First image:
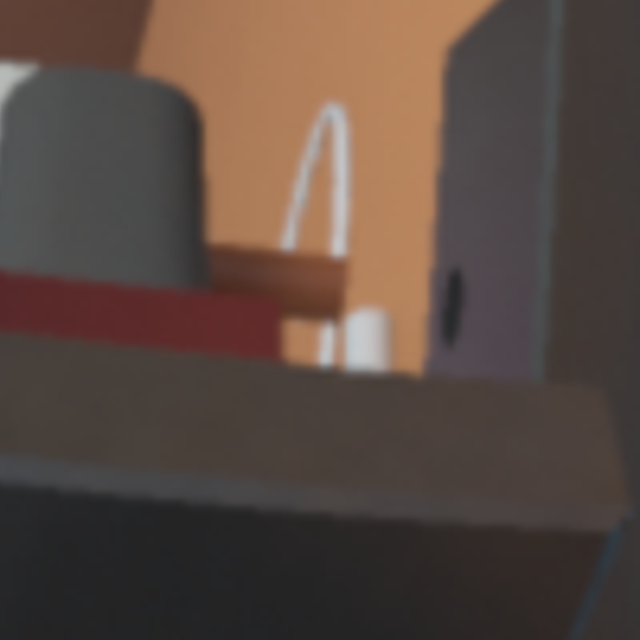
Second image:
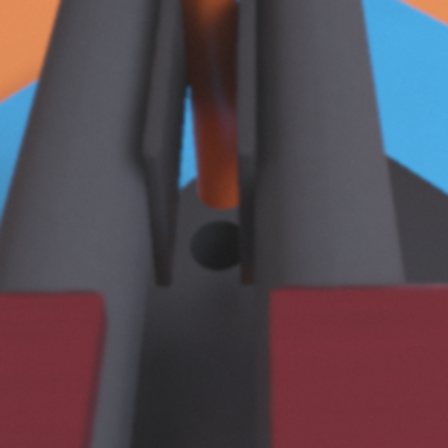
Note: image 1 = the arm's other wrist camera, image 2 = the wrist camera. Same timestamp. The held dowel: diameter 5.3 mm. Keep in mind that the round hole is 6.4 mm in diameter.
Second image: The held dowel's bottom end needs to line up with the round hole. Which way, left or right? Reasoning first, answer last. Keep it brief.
Tip at (223, 189), round hole at (219, 245)
Gap along the axis ≈ 8.7 mm
Pushed straight in, it lands at (225, 243)
Its miss has a component of 6.0 px right
Scale that way ≈ 9.26 px/mm
Offset = 6.0 / 9.26 = 0.6 mm
Final answer: left
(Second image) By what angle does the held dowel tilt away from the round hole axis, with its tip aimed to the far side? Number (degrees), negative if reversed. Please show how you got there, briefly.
Tip at (223, 189)
20 mm back along its center line: (212, 35)
If it were straight, that would be at (216, 42)
The difference has a component of 7.5 px to the far side
At about 7.12 px/mm, that's 7.5 / 7.12 = 1.1 mm
Its back end leans asin(1.1 / 20) = 3° that way, so its tip points to the near side
Final answer: -3
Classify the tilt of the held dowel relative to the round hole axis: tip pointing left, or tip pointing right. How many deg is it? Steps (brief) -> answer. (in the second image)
Tip at (223, 189)
20 mm back along its center line: (212, 35)
If it were straight, that would be at (216, 42)
The difference has a component of 4.6 px left
At about 10.75 px/mm, that's 4.6 / 10.75 = 0.4 mm
Its back end leans asin(0.4 / 20) = 1° that way, so its tip points right
Final answer: 1° right
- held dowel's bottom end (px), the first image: (342, 291)
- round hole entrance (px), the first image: (452, 308)
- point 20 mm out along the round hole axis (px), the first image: (191, 284)
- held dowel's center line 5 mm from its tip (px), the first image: (276, 284)
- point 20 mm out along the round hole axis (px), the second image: (213, 111)
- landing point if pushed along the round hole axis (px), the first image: (454, 301)
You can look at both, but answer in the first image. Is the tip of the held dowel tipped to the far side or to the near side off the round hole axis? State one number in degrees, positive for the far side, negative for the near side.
-3
